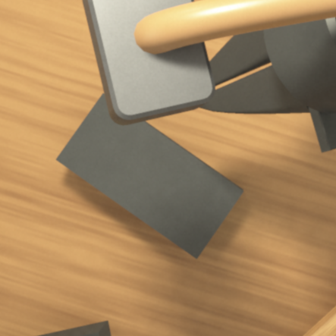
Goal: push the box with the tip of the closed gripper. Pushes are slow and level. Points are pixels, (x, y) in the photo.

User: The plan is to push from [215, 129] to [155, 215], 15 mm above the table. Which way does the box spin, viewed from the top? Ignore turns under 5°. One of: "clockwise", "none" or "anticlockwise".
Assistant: clockwise
